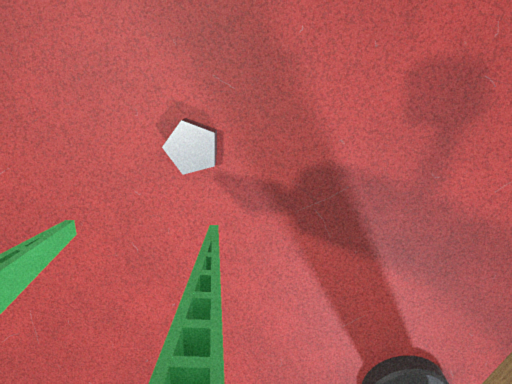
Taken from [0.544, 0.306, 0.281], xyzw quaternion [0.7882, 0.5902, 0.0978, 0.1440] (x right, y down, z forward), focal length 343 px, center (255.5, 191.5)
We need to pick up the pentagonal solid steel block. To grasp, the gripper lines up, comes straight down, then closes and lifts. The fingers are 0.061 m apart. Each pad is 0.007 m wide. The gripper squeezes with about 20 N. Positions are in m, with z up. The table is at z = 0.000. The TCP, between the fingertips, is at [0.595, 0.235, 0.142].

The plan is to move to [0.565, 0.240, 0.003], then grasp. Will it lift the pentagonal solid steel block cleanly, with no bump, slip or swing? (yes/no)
no

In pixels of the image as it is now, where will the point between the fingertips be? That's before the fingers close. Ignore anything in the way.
[189, 117]

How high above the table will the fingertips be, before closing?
0.003 m

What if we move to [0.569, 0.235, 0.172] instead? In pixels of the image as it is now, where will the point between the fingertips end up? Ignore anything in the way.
[83, 203]

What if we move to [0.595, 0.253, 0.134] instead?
[182, 212]

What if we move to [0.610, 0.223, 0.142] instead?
[132, 263]

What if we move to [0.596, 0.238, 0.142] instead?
[149, 228]

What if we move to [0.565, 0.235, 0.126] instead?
[127, 158]

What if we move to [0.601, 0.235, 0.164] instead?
[129, 266]

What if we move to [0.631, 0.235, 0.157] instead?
[162, 314]

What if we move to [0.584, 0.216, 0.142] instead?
[93, 218]
